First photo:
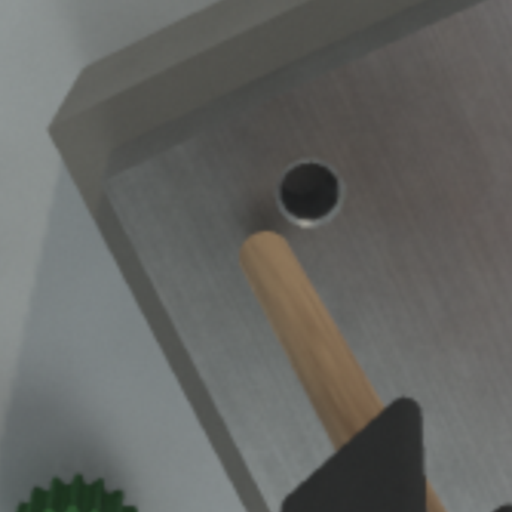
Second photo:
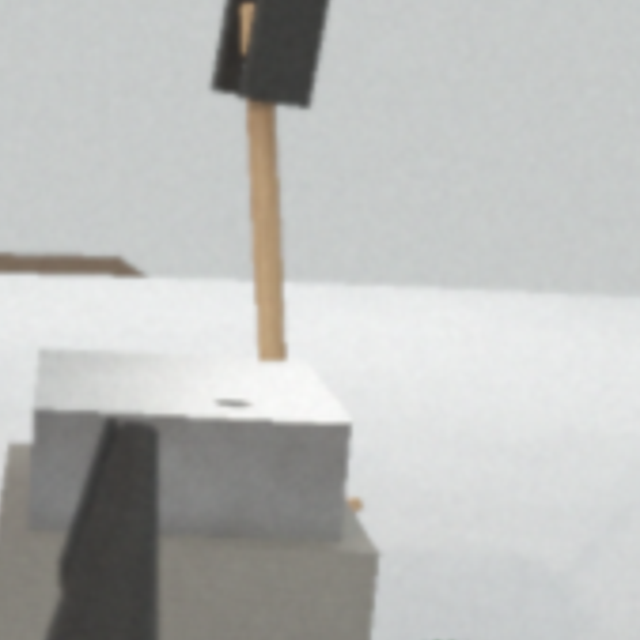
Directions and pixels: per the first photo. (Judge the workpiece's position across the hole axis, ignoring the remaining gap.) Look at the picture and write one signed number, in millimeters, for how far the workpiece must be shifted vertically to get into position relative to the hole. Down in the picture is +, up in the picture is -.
-5.9 mm
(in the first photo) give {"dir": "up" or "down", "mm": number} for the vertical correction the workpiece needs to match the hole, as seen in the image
{"dir": "up", "mm": 5.9}
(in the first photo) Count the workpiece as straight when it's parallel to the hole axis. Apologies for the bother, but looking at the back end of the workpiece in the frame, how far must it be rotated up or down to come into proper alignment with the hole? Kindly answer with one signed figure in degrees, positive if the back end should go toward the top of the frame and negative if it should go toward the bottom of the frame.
+10°
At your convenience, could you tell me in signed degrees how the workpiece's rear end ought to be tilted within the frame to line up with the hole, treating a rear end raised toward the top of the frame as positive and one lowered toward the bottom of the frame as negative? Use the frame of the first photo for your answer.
+10°
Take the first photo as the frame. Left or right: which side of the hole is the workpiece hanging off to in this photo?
left
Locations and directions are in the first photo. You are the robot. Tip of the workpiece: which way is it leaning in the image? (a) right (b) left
b
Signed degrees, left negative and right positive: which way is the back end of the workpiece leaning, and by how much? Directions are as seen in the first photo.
+10°
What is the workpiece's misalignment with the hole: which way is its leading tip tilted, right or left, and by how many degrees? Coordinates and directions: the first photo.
Left, 10 degrees
